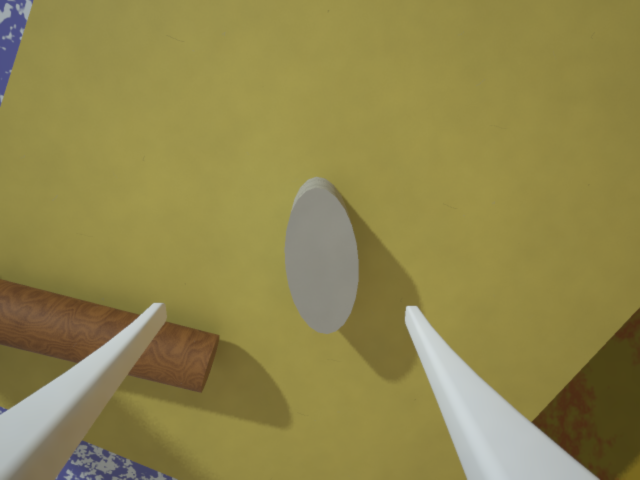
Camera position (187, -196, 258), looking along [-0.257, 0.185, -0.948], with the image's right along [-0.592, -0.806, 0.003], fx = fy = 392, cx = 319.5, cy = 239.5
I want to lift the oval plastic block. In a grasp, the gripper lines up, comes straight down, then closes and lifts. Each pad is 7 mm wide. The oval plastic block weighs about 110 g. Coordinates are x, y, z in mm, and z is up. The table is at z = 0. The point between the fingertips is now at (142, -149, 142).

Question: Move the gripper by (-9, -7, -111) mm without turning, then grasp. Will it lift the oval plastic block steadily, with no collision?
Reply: Yes

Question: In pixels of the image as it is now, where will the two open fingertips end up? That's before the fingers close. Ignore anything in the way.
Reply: (253, 225) and (385, 227)
